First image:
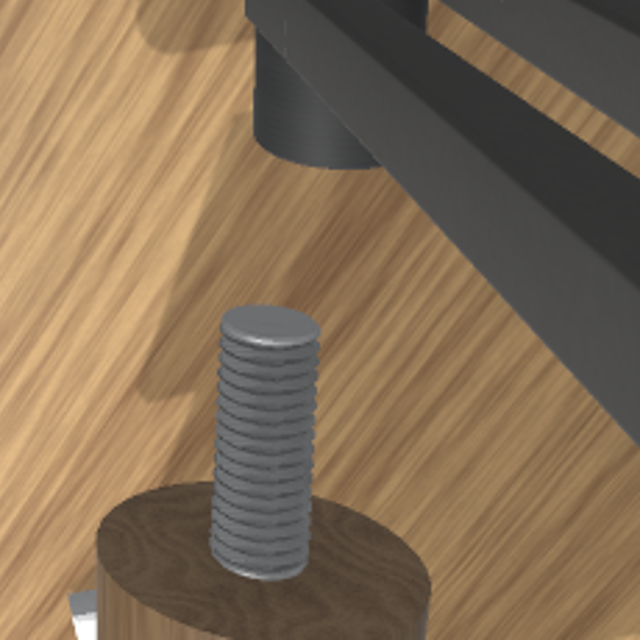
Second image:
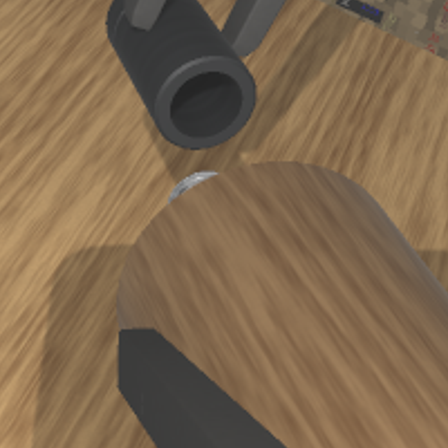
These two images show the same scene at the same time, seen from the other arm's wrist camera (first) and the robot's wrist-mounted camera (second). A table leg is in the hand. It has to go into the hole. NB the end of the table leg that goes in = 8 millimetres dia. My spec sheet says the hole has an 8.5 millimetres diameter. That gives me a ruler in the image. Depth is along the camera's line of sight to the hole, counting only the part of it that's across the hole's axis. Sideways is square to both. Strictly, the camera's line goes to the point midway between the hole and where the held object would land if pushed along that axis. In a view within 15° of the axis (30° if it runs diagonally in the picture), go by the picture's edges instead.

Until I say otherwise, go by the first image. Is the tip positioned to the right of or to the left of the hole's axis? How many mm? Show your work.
Tip at x=270, y=321, hole at x=336, y=142
Gap along the axis ≈ 17.1 mm
Pushed straight in, it lands at x=272, y=124
Its miss has a component of 64.3 px left
Scale that way ≈ 13.69 px/mm
Offset = 64.3 / 13.69 = 4.7 mm
Answer: 4.7 mm left
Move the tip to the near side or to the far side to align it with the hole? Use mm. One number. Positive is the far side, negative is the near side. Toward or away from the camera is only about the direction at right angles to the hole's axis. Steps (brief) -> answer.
The first image: tip at x=270, y=321, hole at x=336, y=142
The second image: tip at x=201, y=202, hole at x=206, y=105
Let g be the gap along the axis, d the offset away from the first image's camera, and s the offset to the right in the first image
s ≈ -4.7 mm
In the first image it looks 14.8 mm out along the axis: 0.93 g - 0.36 d - 0.01 s = 14.8
In the second image it looks 8.8 mm out along the axis: 0.51 g + 0.71 d + 0.48 s = 8.8
Solving: g = 17.1 mm, d = 3.3 mm
Answer: -3.3
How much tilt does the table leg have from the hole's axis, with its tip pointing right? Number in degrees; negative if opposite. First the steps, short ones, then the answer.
Tip at x=270, y=321
20 mm back along its center line: x=259, y=546
If it were straight, that would be at x=267, y=535
The difference has a component of 7.8 px left
At about 12.58 px/mm, that's 7.8 / 12.58 = 0.6 mm
Its rear end leans asin(0.6 / 20) = 2° that way, so its tip points right
Answer: 2
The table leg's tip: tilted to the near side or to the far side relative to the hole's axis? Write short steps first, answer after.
Tip at x=270, y=321
20 mm back along its center line: x=259, y=546
If it were straight, that would be at x=267, y=535
The difference has a component of 12.8 px to the near side
At about 6.79 px/mm, that's 12.8 / 6.79 = 1.9 mm
Its rear end leans asin(1.9 / 20) = 5° that way, so its tip points to the far side
Answer: far side
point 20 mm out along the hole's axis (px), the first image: x=331, y=378
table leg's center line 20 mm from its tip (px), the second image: x=252, y=285
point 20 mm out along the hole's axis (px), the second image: x=257, y=185
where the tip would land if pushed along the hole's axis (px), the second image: x=163, y=133
